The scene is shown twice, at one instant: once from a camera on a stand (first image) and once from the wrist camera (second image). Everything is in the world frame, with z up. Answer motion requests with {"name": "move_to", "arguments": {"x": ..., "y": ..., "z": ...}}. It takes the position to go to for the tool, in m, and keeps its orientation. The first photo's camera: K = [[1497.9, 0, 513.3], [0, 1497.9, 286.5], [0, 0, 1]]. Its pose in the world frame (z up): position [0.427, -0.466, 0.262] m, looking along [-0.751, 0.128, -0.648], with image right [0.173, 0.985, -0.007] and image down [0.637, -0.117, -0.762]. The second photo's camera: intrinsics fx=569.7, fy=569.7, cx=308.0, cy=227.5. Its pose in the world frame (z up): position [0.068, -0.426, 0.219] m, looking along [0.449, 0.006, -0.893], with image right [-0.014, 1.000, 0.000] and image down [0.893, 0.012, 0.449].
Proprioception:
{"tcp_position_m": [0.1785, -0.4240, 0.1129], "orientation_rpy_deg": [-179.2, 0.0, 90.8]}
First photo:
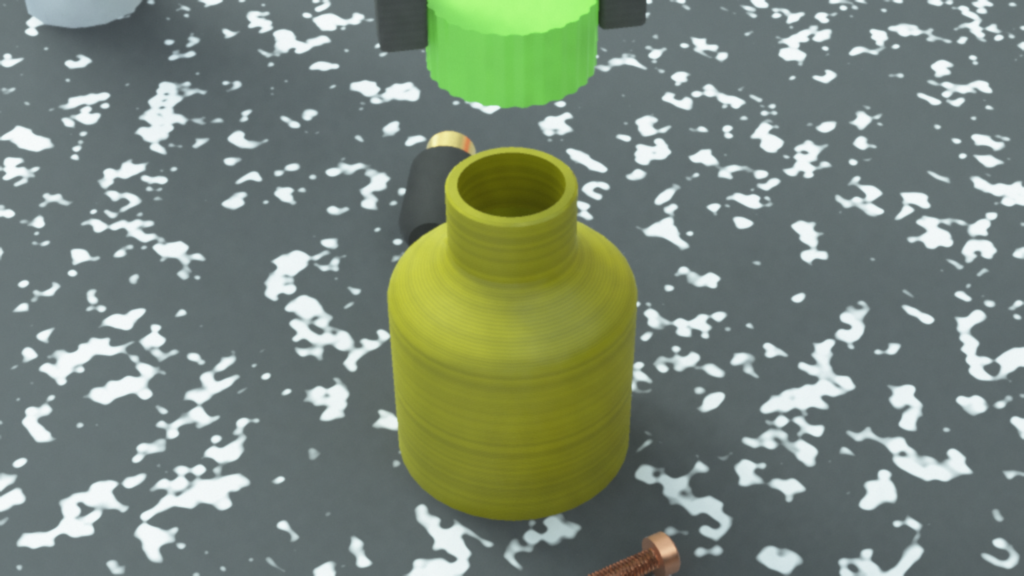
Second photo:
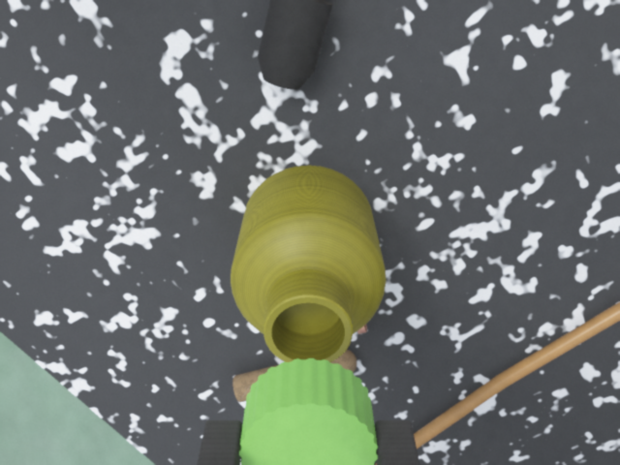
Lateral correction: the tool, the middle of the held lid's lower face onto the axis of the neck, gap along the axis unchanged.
{"name": "move_to", "arguments": {"x": 0.1775, "y": -0.4241, "z": 0.1129}}

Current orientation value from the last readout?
[-179.2, 0.0, 90.8]

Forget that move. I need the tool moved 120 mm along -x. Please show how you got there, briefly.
Now at [0.1785, -0.4240, 0.1129]
Move by [-0.1200, 0.0000, 0.0000]
x: 0.1785 - 0.1200 = 0.0585
y: -0.4240 + 0.0000 = -0.4240
z: 0.1129 + 0.0000 = 0.1129
Answer: {"name": "move_to", "arguments": {"x": 0.0585, "y": -0.4240, "z": 0.1129}}
